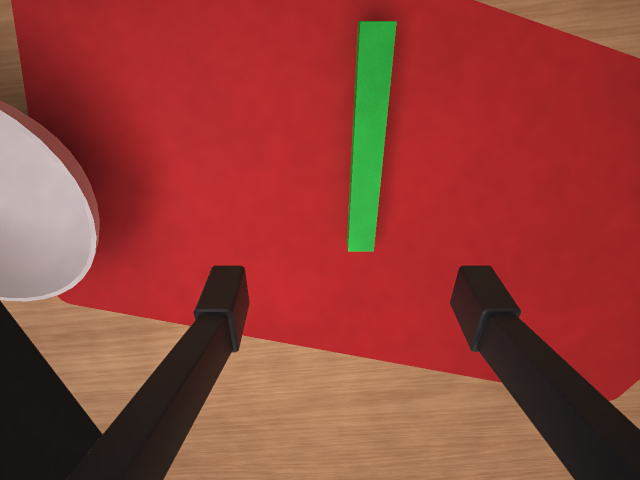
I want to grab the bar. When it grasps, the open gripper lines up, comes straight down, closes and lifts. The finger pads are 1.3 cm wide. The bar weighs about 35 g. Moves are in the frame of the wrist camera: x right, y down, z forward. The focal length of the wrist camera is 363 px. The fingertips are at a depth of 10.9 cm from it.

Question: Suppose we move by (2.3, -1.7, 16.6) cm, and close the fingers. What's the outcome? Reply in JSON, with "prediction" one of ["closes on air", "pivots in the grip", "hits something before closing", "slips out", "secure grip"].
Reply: {"prediction": "secure grip"}
